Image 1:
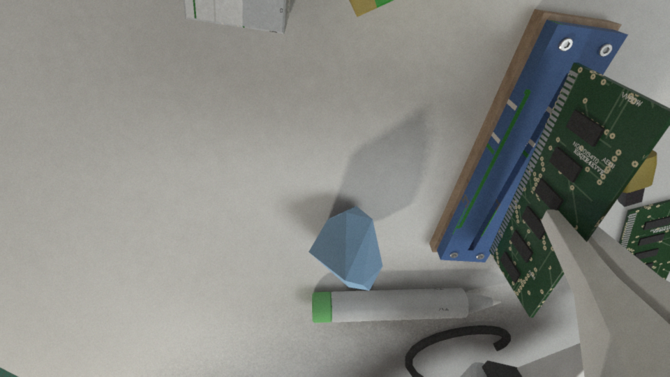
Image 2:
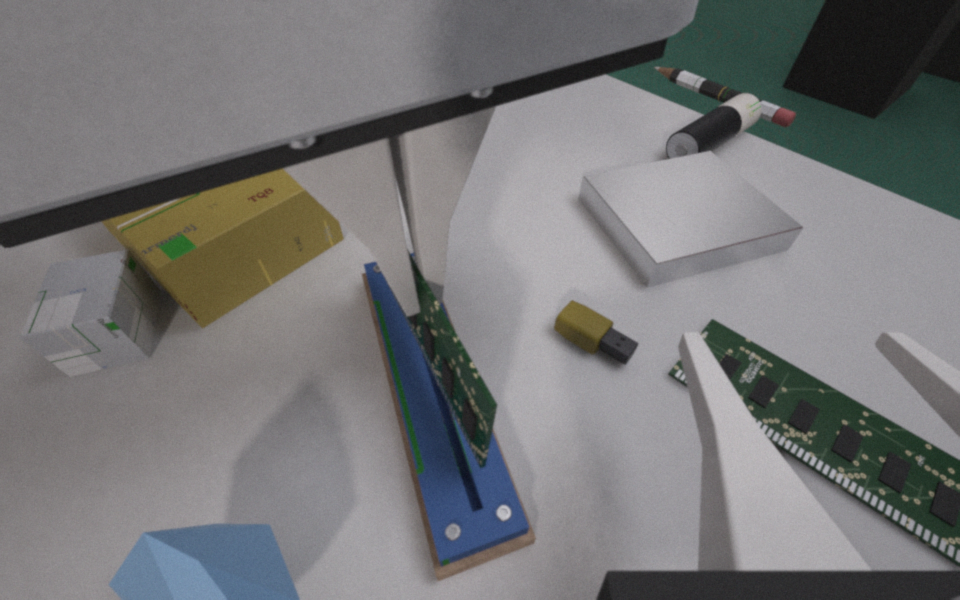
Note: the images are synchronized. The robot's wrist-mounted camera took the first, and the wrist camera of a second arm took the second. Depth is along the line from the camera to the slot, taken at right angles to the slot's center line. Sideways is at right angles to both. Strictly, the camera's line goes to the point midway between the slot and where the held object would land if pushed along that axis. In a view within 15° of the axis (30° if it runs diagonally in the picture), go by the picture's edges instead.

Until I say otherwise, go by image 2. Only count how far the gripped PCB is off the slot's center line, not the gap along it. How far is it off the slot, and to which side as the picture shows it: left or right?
3 mm to the left
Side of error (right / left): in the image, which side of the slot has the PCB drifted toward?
Left
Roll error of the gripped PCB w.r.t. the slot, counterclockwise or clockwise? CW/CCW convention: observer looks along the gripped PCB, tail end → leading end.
Counterclockwise
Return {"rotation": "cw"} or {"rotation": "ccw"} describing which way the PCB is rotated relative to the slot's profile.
{"rotation": "ccw"}
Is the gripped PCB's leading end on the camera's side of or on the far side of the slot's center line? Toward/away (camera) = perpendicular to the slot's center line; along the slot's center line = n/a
Far side
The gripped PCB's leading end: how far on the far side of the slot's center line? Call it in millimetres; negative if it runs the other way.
7
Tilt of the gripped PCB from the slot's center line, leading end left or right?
Left
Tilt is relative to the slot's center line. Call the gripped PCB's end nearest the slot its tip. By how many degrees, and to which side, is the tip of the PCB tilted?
4° to the left
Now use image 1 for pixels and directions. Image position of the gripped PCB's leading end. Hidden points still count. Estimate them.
(523, 176)
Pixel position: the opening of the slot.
(511, 179)
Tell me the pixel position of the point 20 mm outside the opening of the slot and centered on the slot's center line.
(534, 209)
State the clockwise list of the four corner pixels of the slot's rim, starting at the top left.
(565, 76), (573, 77), (474, 249), (468, 249)
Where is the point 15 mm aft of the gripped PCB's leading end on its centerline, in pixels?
(545, 200)
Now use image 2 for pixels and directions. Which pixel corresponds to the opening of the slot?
(433, 374)
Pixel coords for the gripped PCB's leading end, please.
(421, 346)
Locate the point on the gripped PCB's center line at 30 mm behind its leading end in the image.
(418, 286)
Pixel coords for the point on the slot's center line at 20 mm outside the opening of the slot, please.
(428, 340)
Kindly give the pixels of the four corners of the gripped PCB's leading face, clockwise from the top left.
(377, 264), (381, 263), (481, 459), (476, 461)
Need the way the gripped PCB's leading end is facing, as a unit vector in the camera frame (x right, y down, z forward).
[-0.07, 0.66, 0.75]
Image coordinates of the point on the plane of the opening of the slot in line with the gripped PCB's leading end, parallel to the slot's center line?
(423, 359)
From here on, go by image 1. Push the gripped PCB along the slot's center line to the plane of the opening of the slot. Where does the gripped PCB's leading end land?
(514, 165)
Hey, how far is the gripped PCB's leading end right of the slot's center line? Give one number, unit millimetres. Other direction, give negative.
5
